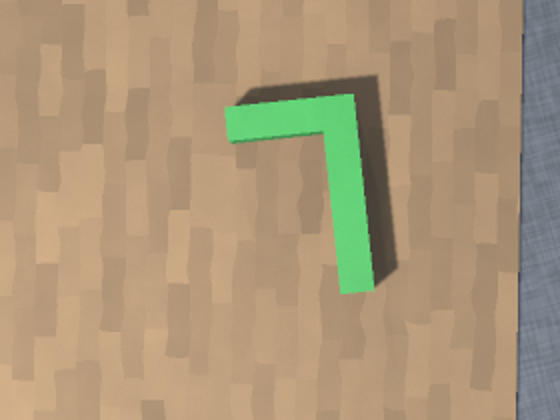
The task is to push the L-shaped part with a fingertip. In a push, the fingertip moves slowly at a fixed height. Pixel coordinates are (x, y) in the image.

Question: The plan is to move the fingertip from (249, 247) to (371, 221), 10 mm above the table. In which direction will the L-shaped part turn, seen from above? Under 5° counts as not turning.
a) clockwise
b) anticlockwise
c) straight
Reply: b
